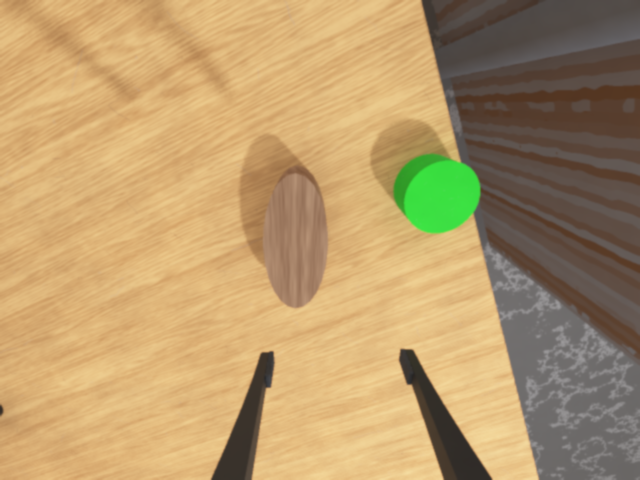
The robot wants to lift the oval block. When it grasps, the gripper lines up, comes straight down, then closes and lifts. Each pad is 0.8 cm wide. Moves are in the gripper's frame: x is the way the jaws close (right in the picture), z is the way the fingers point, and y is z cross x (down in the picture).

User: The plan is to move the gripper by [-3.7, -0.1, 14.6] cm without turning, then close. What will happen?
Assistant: A finger hits the oval block on the way in.

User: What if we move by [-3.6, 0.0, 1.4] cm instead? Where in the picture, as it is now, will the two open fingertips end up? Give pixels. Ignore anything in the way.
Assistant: [209, 337] and [325, 334]

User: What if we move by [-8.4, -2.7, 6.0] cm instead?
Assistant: [148, 253] and [245, 252]

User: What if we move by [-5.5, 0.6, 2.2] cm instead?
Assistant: [180, 336] and [289, 334]

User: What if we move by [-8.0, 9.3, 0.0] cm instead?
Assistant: [154, 472] and [254, 470]
